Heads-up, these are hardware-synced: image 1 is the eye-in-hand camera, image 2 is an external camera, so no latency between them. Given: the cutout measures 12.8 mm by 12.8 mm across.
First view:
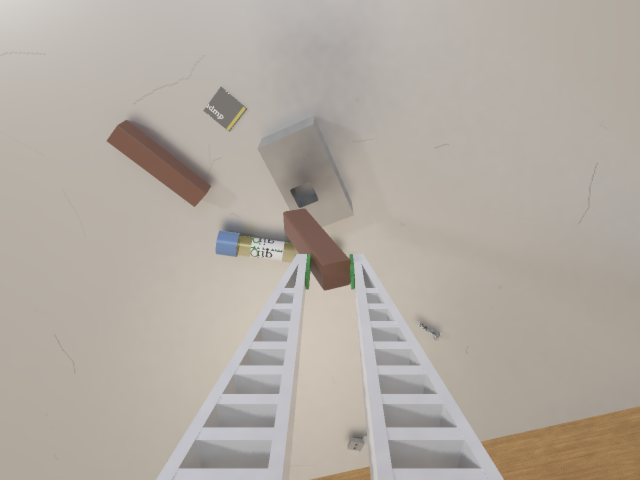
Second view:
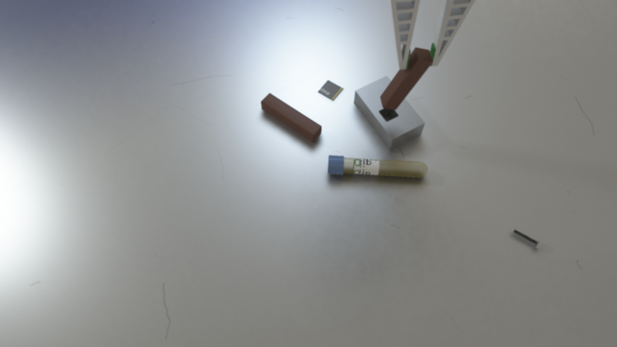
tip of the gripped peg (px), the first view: (295, 220)
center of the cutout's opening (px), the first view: (304, 195)
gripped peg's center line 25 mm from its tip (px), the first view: (311, 241)
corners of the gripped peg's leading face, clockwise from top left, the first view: (282, 211), (306, 207), (306, 229), (284, 233)
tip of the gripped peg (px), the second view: (388, 103)
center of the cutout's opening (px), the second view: (388, 113)
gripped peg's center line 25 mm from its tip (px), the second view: (403, 83)
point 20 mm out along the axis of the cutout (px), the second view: (391, 99)
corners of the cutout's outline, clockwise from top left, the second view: (378, 111), (390, 105), (399, 115), (386, 122)
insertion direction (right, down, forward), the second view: [-0.01, 0.48, 0.87]
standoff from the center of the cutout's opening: 22.2 mm
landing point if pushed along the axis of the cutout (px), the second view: (384, 118)
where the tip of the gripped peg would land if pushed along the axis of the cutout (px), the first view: (297, 202)
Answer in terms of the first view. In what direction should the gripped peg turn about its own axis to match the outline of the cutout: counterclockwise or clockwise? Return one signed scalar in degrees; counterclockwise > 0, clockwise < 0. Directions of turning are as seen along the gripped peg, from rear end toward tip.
23
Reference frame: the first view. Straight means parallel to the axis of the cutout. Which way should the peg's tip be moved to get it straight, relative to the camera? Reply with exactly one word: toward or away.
toward
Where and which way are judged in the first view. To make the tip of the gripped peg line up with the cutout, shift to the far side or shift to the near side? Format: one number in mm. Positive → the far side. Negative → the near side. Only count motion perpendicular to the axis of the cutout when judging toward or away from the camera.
-5.3
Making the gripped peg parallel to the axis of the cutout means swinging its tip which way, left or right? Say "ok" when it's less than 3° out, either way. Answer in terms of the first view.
right
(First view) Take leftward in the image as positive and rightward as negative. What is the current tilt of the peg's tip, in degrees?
20°
